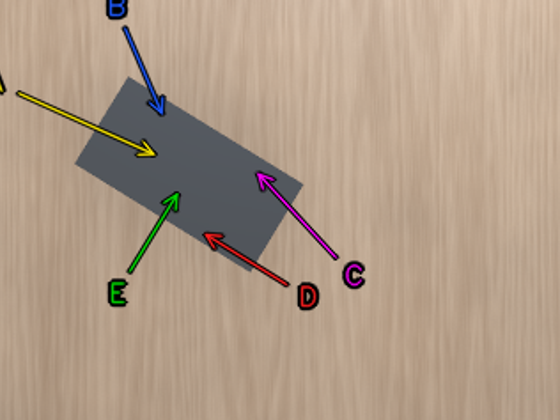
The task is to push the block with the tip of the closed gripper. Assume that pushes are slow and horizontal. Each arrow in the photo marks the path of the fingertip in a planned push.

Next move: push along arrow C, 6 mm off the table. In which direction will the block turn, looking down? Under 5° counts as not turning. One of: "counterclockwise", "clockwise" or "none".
counterclockwise
